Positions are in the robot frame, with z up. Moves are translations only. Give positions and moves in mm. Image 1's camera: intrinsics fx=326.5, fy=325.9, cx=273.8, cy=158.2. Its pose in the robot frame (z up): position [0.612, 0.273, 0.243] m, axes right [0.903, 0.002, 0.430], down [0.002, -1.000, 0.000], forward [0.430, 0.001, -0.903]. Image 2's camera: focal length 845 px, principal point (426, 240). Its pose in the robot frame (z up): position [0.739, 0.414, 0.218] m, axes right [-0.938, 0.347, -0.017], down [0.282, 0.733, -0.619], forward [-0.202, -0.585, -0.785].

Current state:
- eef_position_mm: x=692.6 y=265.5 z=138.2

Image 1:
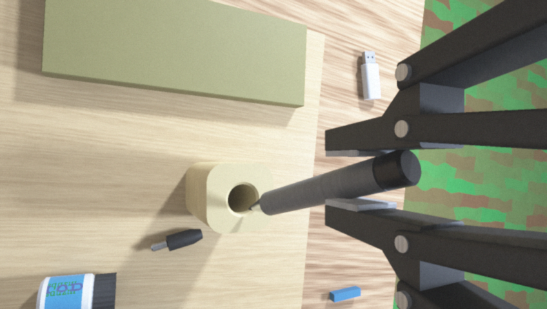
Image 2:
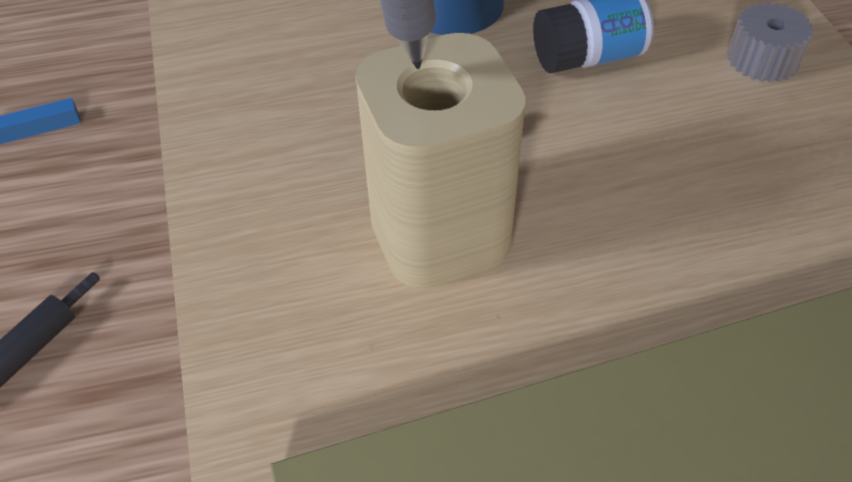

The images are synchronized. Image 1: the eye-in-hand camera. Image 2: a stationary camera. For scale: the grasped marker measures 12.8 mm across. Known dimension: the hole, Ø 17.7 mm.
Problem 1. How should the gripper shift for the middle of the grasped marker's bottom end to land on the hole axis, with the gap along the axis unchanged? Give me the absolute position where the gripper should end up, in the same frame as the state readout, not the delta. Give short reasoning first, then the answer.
Now at x=692.6 y=265.5 z=138.2
Move by x=-2.8 y=5.2 z=0.0
x: 692.6 - 2.8 = 689.8
y: 265.5 + 5.2 = 270.7
z: 138.2 + 0.0 = 138.2
Final answer: x=689.8 y=270.7 z=138.2
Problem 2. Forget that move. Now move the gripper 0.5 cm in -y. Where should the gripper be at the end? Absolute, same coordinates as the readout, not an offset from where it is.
x=692.6 y=260.5 z=138.2
